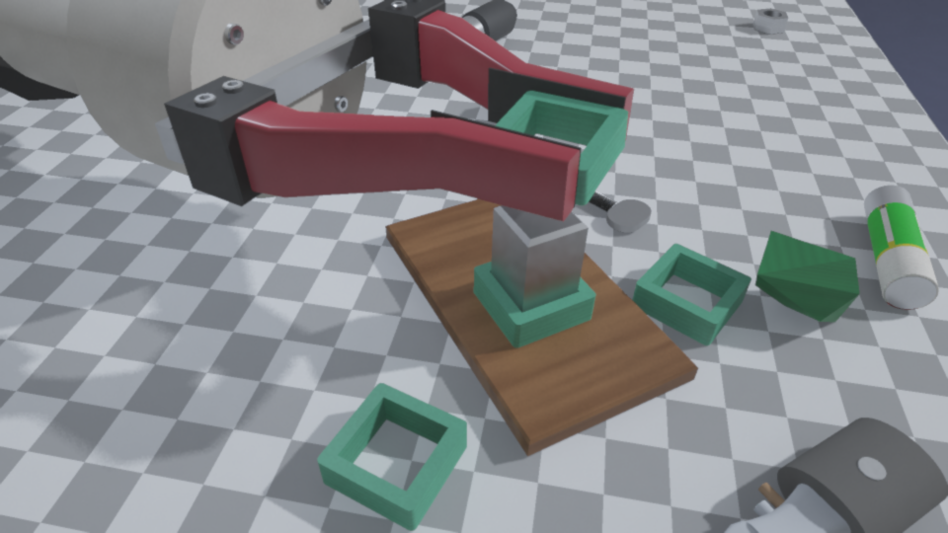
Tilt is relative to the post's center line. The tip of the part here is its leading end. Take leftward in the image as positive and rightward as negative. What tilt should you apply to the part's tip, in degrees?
4.7°
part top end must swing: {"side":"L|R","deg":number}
{"side":"R","deg":4.7}
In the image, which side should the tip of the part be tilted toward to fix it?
Left
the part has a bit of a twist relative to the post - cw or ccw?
ccw
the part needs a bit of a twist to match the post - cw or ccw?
cw
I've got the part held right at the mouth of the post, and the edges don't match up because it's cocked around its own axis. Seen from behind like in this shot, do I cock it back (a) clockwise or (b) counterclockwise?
a
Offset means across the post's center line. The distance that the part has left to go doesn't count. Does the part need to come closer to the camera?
No.
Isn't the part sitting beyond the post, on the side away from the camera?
No
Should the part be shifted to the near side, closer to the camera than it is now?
No
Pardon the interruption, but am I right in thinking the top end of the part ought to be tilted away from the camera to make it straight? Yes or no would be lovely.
Yes
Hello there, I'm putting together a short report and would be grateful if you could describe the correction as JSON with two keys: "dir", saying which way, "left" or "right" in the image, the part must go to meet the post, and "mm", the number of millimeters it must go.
{"dir": "left", "mm": 2}
